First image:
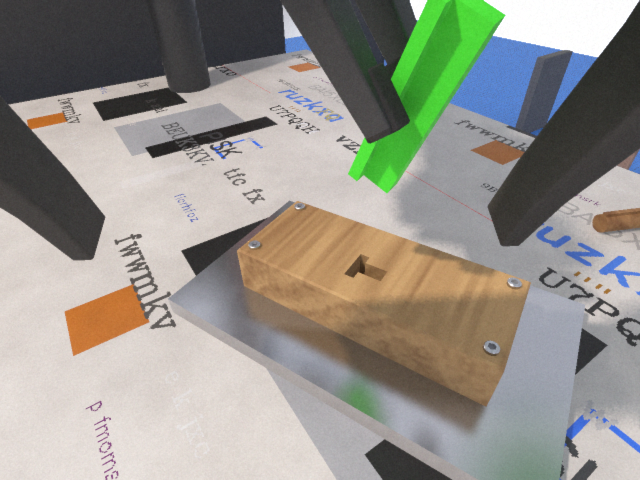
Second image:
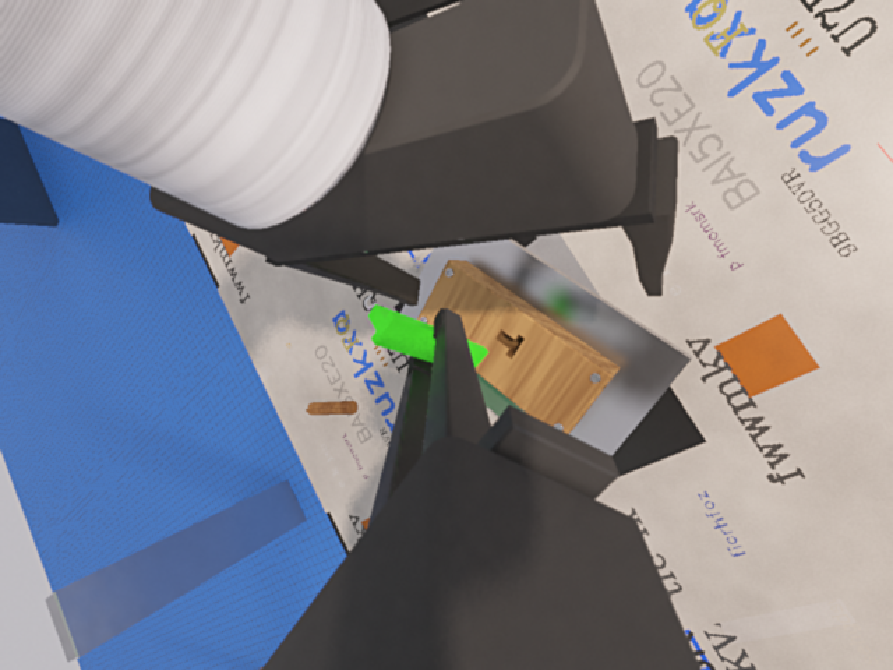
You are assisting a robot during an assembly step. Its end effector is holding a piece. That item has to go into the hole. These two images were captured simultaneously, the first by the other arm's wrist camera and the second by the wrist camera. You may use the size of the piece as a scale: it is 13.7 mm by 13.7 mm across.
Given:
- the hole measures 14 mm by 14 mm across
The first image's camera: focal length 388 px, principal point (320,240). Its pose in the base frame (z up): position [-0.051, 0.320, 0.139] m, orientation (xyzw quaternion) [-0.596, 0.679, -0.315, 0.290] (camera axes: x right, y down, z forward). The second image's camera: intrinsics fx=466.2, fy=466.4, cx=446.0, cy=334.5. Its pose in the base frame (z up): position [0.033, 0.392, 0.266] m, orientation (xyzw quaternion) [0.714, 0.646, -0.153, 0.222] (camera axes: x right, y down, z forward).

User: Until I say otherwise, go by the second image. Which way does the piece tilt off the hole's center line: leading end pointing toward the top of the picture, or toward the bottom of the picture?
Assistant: Down
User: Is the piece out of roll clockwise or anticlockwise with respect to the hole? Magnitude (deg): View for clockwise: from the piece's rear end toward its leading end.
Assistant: 5° clockwise
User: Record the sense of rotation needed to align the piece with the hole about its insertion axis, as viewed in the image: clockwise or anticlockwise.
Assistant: anticlockwise
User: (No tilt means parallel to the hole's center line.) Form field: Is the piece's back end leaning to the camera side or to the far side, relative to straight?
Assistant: The back end leans 7° to the far side.
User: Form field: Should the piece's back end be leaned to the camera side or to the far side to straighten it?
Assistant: The back end should be leaned 7° to the camera side.
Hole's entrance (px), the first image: (368,269)
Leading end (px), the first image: (375,176)
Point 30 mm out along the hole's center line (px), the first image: (373,207)
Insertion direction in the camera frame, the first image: [0.02, 0.77, 0.63]
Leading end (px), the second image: (472,353)
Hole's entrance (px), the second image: (508,341)
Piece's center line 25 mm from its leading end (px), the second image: (435,340)
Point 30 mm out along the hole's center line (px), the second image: (484,349)
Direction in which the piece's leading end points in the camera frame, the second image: [0.67, 0.25, 0.70]
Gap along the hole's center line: 43 mm
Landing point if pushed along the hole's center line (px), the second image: (508,341)
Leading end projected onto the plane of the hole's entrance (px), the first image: (367,270)
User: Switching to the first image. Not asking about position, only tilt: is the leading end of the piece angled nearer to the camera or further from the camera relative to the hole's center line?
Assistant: Further
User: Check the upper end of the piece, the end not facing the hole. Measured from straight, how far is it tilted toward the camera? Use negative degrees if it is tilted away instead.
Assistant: 19°
